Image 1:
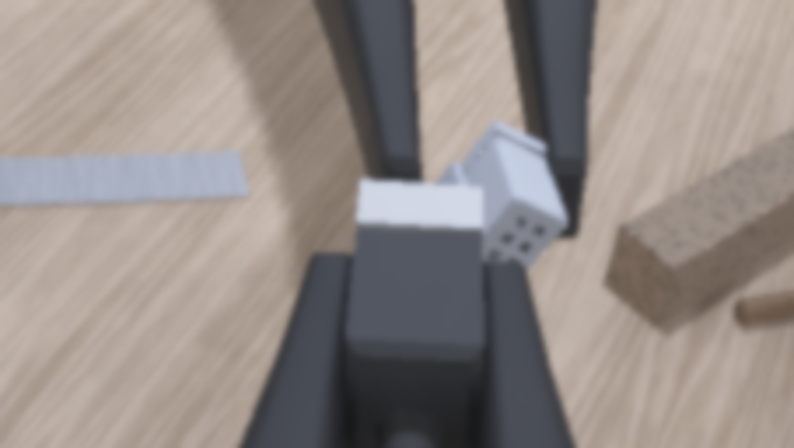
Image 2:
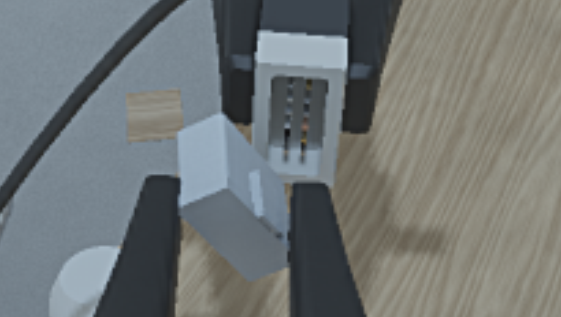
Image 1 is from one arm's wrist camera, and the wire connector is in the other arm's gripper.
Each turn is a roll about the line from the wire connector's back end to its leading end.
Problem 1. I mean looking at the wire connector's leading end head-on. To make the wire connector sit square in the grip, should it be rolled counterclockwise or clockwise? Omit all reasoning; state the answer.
Counterclockwise
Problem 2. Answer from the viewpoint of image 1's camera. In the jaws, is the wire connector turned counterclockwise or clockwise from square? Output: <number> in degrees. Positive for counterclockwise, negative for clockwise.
-32
